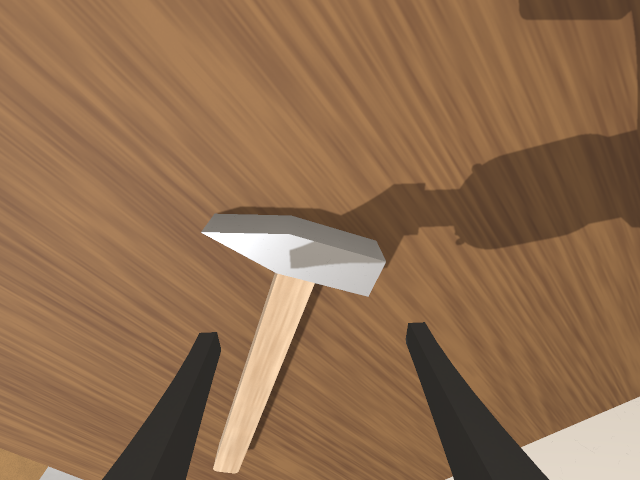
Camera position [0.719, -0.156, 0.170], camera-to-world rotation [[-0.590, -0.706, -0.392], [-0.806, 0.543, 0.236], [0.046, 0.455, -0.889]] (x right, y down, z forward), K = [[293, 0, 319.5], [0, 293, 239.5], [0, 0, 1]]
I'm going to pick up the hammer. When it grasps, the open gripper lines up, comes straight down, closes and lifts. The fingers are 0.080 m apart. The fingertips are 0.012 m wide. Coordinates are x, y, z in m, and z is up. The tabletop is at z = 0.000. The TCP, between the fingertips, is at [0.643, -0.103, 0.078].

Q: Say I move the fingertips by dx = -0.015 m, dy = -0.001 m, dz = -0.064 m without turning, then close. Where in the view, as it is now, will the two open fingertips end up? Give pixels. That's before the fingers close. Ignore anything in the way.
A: [264, 275] and [388, 270]

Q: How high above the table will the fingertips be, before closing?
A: 0.014 m

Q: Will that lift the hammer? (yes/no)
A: yes
